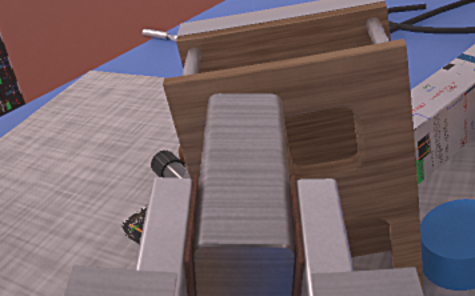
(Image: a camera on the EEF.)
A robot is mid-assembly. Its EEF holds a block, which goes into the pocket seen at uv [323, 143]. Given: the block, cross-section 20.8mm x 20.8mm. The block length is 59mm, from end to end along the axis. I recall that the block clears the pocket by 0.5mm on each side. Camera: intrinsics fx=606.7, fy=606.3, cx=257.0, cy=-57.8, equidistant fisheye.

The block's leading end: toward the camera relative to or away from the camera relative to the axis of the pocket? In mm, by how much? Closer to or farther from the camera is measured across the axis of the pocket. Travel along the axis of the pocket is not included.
toward, 16 mm

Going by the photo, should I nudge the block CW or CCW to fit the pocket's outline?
Nudge it 11° CCW.

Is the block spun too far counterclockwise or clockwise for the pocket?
Clockwise

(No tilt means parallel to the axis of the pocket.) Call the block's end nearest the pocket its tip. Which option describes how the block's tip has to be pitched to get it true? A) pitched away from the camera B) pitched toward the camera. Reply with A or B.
A

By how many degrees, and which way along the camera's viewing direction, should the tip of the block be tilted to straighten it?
2° away from the camera

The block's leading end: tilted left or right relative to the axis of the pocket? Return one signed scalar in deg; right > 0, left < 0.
-1

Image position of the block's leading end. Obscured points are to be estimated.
[244, 123]

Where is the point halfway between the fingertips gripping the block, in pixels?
[244, 209]

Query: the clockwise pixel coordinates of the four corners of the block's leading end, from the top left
[209, 94], [281, 94], [278, 151], [210, 151]

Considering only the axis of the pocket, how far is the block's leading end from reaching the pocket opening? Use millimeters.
11 mm

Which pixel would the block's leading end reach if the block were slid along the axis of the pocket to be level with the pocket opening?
[246, 104]

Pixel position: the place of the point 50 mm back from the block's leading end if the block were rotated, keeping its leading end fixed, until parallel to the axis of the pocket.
[238, 244]
